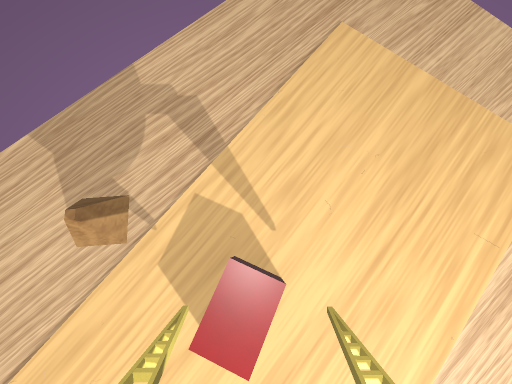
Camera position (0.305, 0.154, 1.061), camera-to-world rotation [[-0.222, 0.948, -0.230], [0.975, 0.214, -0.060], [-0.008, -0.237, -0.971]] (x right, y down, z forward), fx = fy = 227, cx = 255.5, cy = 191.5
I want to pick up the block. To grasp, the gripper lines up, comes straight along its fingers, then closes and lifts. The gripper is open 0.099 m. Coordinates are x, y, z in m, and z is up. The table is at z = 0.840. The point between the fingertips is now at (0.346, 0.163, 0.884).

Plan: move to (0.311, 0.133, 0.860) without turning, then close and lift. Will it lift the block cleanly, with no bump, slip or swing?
No.

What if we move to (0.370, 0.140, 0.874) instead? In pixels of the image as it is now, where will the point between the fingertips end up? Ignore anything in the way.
(219, 331)

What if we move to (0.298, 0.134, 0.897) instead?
(231, 231)

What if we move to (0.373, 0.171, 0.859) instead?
(258, 338)

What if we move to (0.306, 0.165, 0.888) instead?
(271, 252)

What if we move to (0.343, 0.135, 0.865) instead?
(224, 289)
